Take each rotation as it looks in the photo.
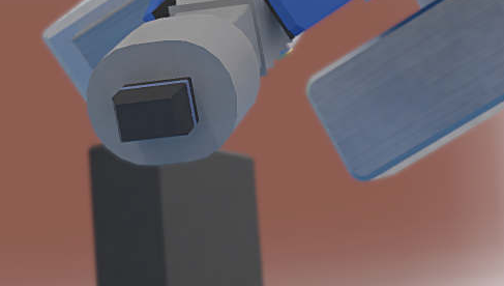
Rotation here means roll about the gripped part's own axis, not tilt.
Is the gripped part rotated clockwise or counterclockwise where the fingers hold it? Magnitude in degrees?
clockwise, 24 degrees
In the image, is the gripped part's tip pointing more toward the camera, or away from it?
toward
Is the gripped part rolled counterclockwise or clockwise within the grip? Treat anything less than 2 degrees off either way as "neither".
clockwise
